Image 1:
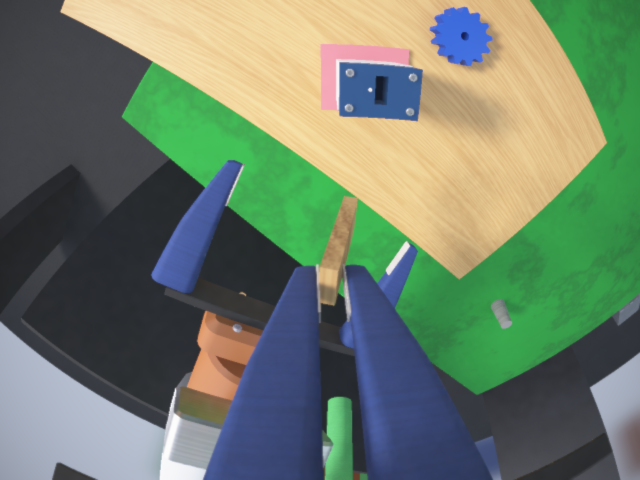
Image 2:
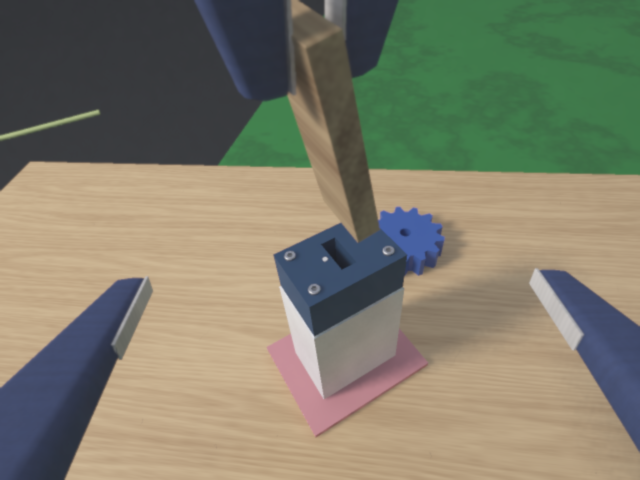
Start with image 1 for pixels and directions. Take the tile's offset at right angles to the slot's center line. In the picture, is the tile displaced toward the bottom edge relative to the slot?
Yes
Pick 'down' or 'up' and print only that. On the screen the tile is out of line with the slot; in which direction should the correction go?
up
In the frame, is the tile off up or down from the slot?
down
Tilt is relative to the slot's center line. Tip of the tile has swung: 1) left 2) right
2
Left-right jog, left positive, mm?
-19.6 mm
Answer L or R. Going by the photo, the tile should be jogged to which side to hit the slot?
R
